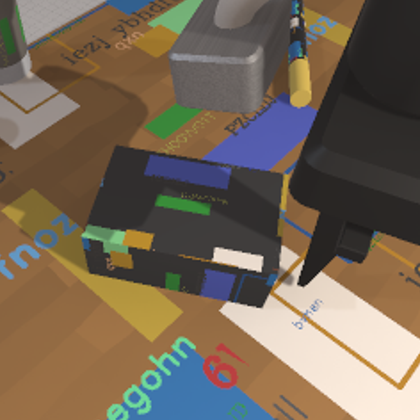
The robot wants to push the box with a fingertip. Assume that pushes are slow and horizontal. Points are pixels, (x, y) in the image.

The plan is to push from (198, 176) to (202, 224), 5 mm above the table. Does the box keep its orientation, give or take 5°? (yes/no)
no
